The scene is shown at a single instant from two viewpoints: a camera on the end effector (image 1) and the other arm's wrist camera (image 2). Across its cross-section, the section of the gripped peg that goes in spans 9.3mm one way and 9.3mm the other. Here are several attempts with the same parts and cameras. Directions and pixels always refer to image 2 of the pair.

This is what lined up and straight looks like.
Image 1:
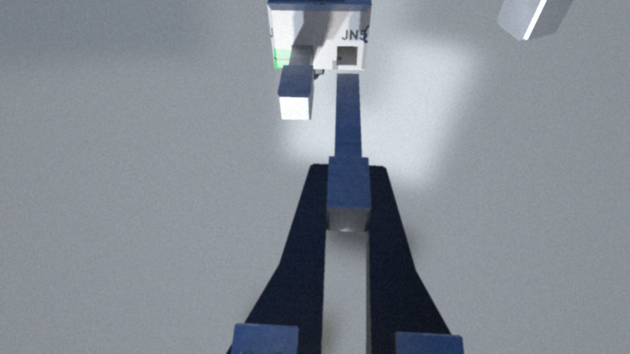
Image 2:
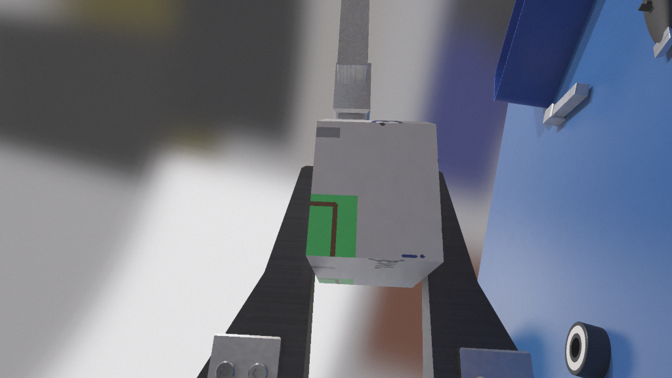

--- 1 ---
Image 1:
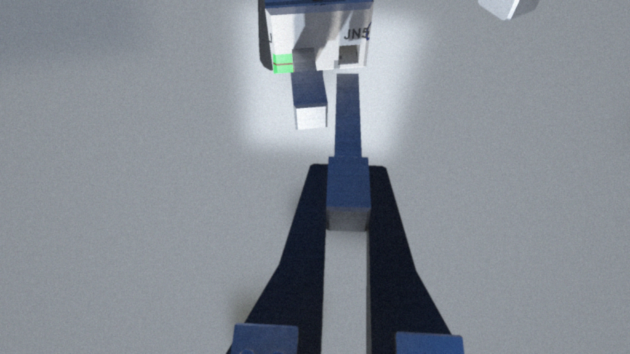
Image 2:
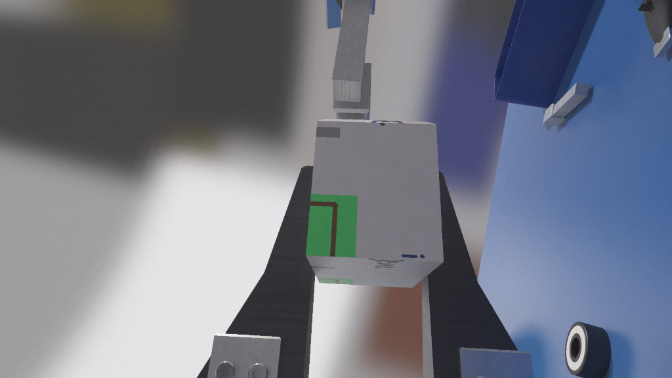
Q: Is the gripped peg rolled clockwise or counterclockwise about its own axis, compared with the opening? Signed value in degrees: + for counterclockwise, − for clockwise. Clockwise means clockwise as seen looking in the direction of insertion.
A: 1
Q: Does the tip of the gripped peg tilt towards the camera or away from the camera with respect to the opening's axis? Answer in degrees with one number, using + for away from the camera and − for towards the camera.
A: -9
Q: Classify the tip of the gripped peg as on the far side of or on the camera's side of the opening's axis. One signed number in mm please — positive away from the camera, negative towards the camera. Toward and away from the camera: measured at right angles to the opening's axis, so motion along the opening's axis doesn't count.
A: 3.6
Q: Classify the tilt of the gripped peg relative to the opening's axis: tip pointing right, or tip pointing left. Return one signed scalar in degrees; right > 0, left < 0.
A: -3
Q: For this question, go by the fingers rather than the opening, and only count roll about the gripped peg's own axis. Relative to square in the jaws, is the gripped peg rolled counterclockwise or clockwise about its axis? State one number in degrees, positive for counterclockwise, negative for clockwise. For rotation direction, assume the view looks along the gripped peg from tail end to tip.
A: 1
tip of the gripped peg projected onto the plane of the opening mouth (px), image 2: [344, 138]

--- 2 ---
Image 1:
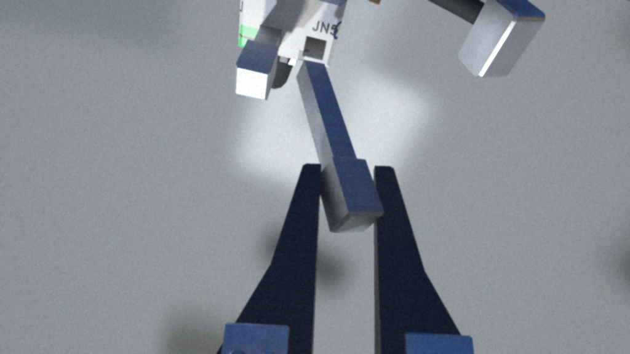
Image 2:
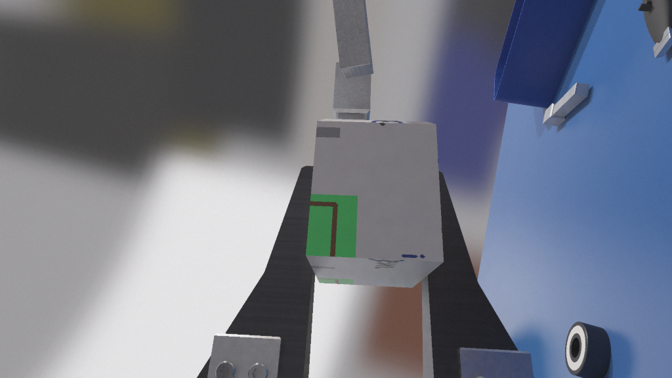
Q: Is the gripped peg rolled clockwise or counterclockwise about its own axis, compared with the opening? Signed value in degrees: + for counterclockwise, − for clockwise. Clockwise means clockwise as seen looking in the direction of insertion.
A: -11
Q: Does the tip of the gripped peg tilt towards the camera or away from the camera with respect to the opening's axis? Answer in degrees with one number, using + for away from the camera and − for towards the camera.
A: 20
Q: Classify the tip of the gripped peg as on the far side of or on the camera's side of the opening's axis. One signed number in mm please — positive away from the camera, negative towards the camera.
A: 0.4
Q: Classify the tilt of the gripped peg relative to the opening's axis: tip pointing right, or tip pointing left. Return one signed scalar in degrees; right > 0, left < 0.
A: 9
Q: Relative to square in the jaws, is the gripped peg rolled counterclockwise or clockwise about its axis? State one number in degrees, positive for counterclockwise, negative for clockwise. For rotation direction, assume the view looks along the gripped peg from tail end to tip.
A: -25
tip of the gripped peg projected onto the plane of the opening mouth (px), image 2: [354, 133]
